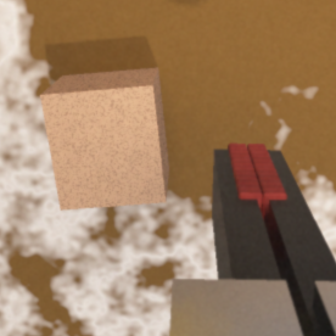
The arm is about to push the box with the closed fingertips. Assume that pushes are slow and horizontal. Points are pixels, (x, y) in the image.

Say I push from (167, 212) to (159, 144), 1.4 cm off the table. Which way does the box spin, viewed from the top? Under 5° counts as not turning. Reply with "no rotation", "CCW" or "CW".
CCW
